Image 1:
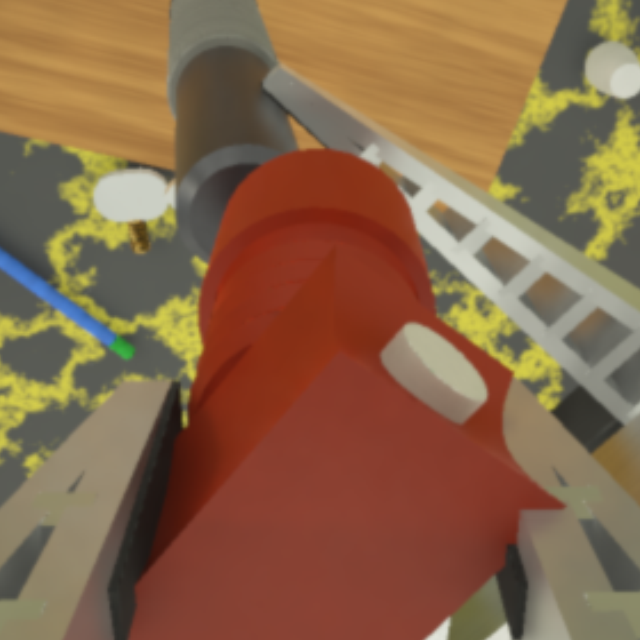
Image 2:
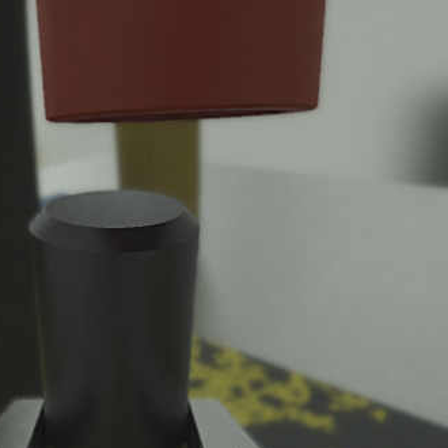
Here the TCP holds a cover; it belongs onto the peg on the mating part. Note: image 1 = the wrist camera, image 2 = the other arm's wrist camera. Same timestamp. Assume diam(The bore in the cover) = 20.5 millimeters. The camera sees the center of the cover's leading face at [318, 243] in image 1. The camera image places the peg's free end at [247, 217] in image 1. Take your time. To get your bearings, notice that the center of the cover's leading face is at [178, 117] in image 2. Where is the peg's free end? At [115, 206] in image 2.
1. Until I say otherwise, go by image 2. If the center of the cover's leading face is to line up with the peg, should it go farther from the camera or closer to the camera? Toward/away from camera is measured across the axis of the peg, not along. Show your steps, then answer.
Image 2: leading end at [178, 117], peg at [115, 206]
Image 1: leading end at [318, 243], peg at [247, 217]
Let g be the gap along the axis, d the offset away from image 2's camera, and s the offset to the right in image 2
s ≈ 6.6 mm
In image 2 it looks 8.5 mm out along the axis: 0.96 g + 0.27 d - 0.01 s = 8.5
In image 1 it looks 4.8 mm out along the axis: 0.41 g - 0.72 d - 0.56 s = 4.8
Solving: g = 10.6 mm, d = -5.8 mm
Final answer: farther
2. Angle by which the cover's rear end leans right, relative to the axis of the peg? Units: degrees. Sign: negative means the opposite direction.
-3
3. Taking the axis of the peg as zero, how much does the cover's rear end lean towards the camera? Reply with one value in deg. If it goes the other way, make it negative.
-9
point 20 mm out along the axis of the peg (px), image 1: [257, 283]
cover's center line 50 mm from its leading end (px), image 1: [314, 465]
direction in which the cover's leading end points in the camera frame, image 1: [-0.02, -0.39, 0.92]
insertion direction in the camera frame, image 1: [-0.16, -0.46, 0.87]
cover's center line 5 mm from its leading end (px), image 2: [178, 60]
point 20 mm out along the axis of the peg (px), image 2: [113, 8]
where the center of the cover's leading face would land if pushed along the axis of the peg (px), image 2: [173, 222]
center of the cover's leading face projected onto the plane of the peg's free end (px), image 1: [308, 211]
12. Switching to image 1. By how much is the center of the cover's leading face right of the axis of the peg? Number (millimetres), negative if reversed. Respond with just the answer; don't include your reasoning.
8.7
